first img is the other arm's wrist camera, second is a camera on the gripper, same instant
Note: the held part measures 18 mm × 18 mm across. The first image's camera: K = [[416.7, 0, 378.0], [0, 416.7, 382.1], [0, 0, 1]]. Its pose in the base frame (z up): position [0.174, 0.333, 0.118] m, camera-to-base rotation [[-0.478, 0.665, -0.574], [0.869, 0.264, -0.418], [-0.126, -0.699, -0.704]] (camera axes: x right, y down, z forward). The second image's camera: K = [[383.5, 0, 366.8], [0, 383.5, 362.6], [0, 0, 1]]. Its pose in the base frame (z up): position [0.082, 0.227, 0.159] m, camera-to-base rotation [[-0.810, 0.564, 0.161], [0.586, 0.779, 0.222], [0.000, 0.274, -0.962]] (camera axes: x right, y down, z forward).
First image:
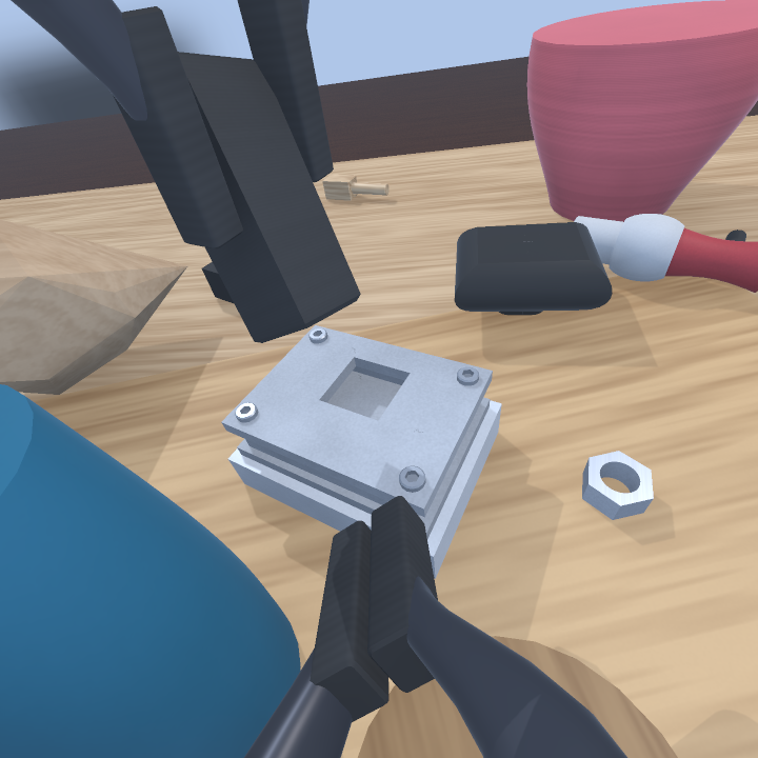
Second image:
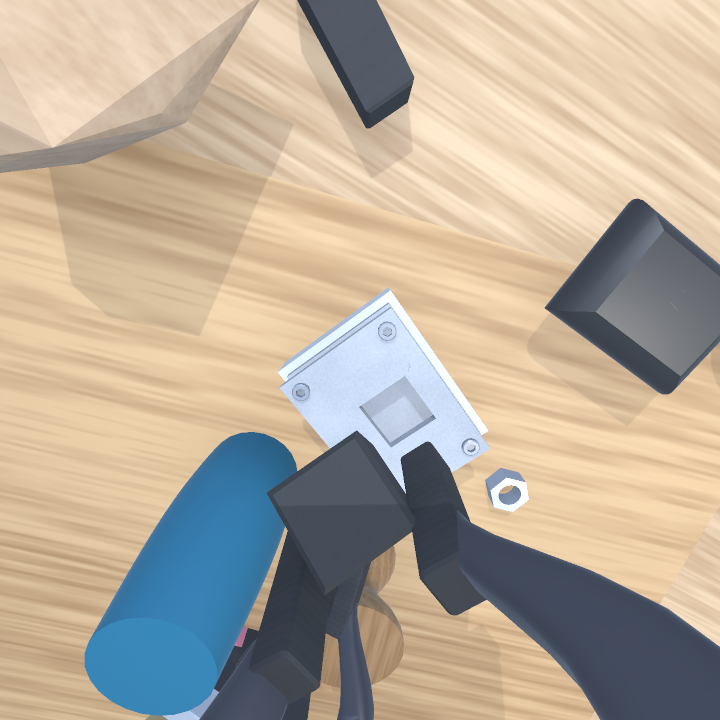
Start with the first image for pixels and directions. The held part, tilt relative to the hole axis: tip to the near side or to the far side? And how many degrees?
30° to the near side

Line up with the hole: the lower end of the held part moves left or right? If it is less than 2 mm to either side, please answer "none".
right

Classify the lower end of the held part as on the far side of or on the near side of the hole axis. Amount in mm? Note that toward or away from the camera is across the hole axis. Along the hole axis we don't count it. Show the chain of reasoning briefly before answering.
The first image: tip at (309, 322), hole at (365, 386)
The second image: tip at (364, 490), hole at (397, 412)
Let g be the gap along the axis, d the offset away from the first image's camera, and s the offset to the right in the first image
s ≈ -9.5 mm
In the first image it looks 16.2 mm out along the axis: 0.71 g + 0.71 d + 0.04 s = 16.2
In the second image it looks 19.5 mm out along the axis: 0.4 g - 0.84 d + 0.37 s = 19.5
Solving: g = 34.4 mm, d = -11.0 mm
So: 11.0 mm to the near side

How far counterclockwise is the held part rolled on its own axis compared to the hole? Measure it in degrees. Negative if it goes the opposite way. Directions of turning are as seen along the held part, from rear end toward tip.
-1

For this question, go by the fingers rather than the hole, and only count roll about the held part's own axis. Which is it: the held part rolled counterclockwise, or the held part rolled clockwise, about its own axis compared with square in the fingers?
counterclockwise
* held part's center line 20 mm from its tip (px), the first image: (267, 232)
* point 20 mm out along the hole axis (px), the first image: (353, 333)
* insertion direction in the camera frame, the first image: [0.13, 0.70, 0.70]
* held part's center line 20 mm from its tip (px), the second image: (357, 495)
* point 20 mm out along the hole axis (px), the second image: (402, 438)
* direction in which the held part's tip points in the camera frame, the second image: [0.07, 0.26, 0.96]
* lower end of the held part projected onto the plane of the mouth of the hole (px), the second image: (365, 434)
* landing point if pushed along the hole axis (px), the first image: (339, 421)

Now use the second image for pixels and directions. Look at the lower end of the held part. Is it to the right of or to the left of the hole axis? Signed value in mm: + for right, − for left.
-12.3
